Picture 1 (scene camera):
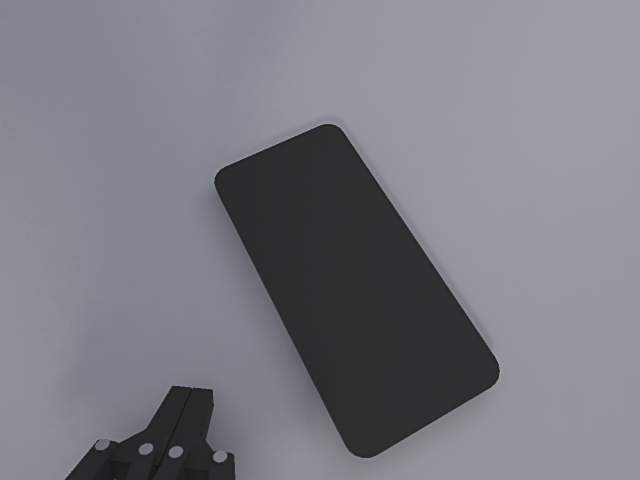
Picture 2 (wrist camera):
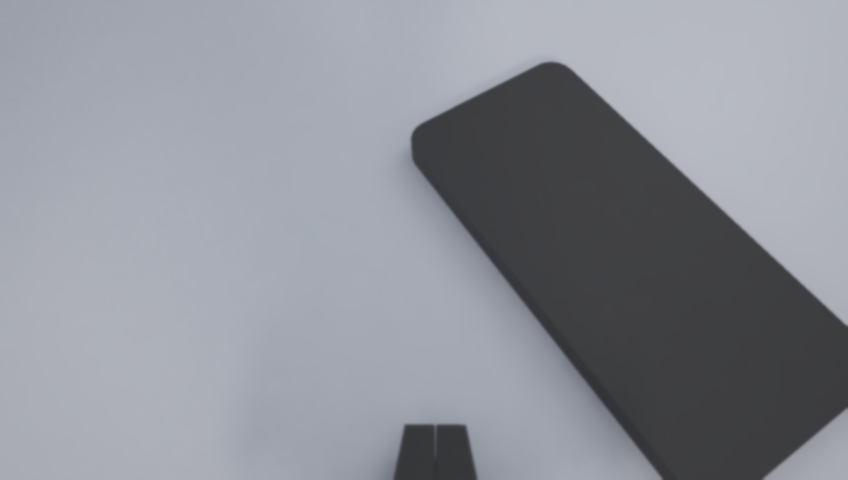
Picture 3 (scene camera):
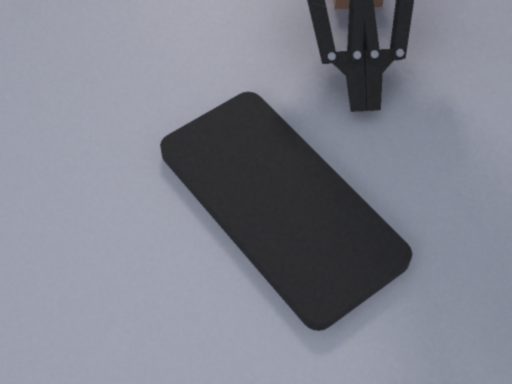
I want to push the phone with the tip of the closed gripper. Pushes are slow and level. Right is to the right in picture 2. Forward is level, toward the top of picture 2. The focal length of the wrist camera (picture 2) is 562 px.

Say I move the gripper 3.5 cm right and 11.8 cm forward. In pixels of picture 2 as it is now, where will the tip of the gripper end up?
(527, 104)

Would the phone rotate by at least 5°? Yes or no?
Yes

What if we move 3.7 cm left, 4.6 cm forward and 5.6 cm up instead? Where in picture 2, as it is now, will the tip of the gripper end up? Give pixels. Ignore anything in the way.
(267, 178)

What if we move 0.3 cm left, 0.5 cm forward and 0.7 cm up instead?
(425, 413)
